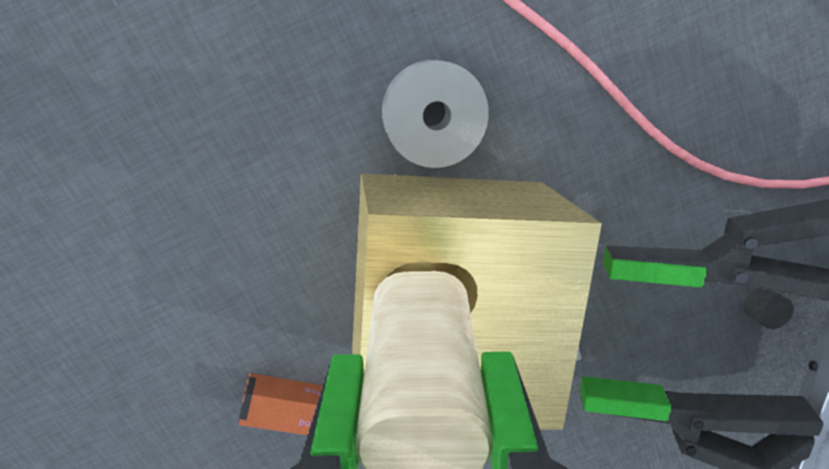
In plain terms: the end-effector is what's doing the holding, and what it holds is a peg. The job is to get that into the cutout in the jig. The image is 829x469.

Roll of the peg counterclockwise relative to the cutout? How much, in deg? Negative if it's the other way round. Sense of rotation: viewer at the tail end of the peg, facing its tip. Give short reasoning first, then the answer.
Across its tip, its midline runs from x=378, y=300 to x=463, y=298
Matched to the cutout, that would run from x=378, y=296 to x=463, y=302
So it's rolled about 6° counterclockwise
Final answer: 6
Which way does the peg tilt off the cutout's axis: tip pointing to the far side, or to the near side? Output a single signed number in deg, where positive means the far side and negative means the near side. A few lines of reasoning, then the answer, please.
If it were straight, the peg would be seen about 26° from end-on
It's seen about 29° from end-on
Its tail end leans 29 - 26 = 3° to the far side, so its tip points to the near side
Final answer: -3
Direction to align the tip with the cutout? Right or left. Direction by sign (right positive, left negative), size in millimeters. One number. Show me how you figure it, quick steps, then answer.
Tip at x=420, y=299, cutout at x=429, y=295
Gap along the axis ≈ 2.3 mm
Pushed straight in, it lands at x=419, y=296
Its miss has a component of 9.1 px left
Scale that way ≈ 2.75 px/mm
Offset = 9.1 / 2.75 = 3.3 mm
Final answer: 3.3
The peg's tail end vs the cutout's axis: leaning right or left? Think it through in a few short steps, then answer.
Tip at x=420, y=299
50 mm back along its center line: x=422, y=387
If it were straight, that would be at x=445, y=375
The difference has a component of 25.4 px left
At about 3.59 px/mm, that's 25.4 / 3.59 = 7.1 mm
Its tail end leans asin(7.1 / 50) = 8° that way, so its tip points right
Final answer: left
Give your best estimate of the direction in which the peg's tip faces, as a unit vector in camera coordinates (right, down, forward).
[0.00, -0.39, 0.92]
